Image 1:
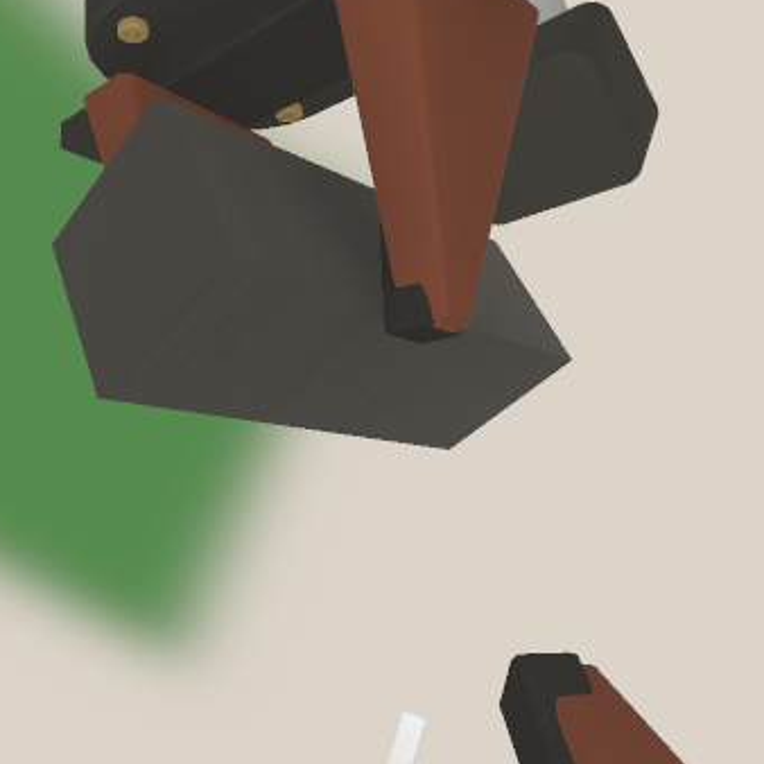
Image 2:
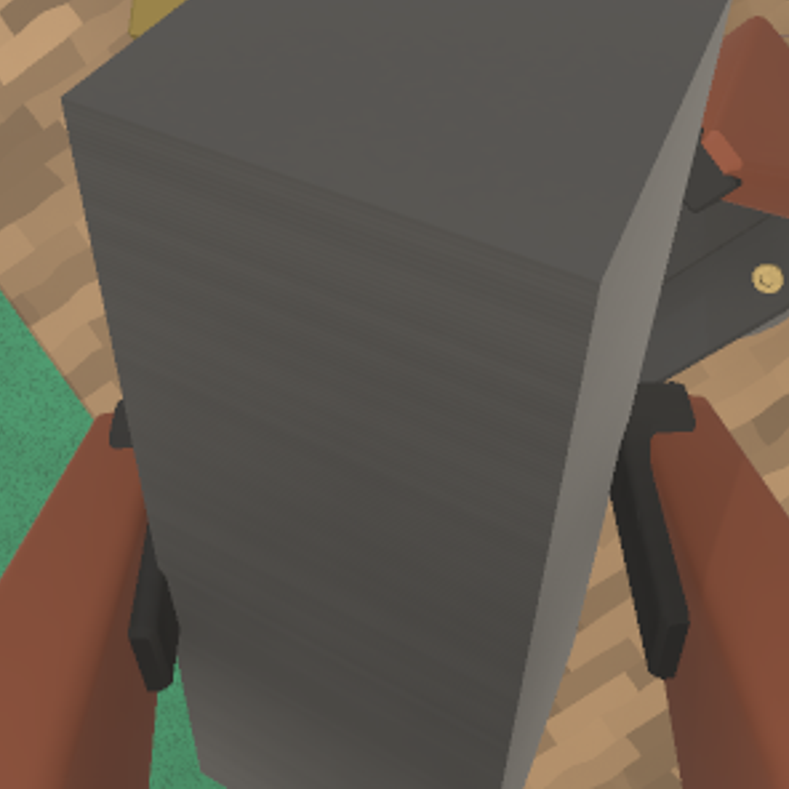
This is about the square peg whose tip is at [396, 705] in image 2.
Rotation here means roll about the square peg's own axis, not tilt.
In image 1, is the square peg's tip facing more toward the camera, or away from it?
Toward
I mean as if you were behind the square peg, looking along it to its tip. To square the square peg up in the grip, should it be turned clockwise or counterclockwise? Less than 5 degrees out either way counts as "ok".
Counterclockwise
